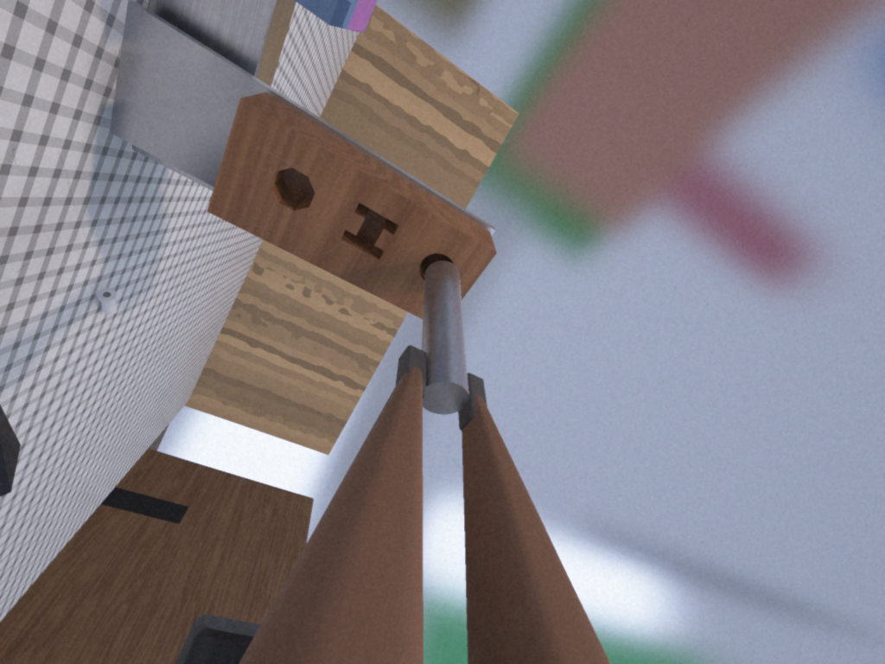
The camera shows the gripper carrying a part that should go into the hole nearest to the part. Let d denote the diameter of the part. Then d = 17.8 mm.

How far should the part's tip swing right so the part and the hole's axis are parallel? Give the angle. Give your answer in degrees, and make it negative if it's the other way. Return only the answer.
0
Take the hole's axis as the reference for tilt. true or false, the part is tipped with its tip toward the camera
true
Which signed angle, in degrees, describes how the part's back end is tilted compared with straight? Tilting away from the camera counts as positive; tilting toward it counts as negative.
+5°
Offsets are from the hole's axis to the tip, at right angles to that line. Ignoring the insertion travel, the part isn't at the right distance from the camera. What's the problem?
It's too far from the camera.
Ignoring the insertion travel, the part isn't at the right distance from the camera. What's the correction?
Bring it closer to the camera.
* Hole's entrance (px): [437, 269]
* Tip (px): [442, 275]
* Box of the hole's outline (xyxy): [419, 253, 454, 285]
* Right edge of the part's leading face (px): [459, 275]
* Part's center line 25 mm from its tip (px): [442, 305]
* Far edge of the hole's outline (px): [437, 285]
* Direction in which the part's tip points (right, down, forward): [-0.02, -0.64, 0.77]
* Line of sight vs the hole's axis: 26 degrees
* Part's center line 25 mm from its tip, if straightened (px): [443, 301]
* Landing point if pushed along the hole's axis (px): [442, 274]
